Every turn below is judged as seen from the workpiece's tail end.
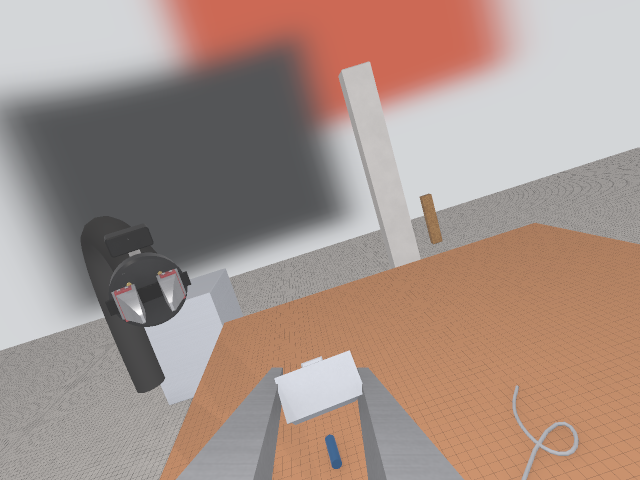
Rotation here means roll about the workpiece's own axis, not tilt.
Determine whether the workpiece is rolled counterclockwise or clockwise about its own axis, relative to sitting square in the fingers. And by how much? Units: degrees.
19.7 degrees counterclockwise
